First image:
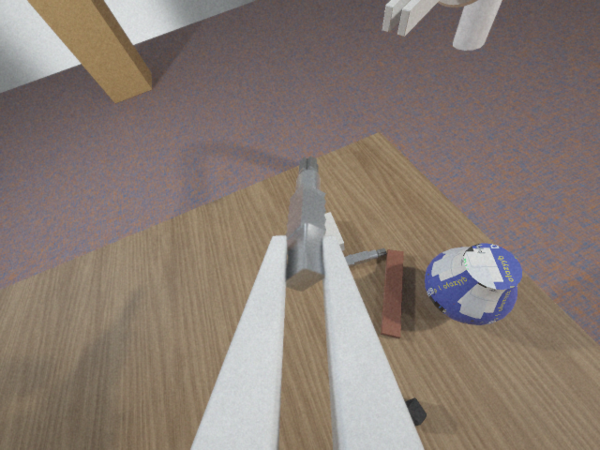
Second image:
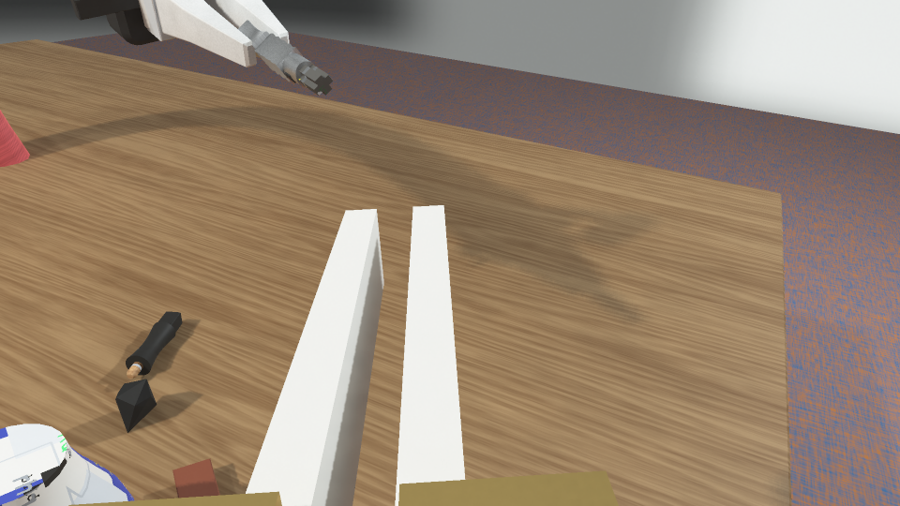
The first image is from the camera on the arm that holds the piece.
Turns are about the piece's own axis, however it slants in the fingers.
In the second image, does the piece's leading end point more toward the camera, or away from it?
toward

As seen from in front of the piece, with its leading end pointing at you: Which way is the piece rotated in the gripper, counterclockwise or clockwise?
counterclockwise

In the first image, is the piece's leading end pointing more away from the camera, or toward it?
away
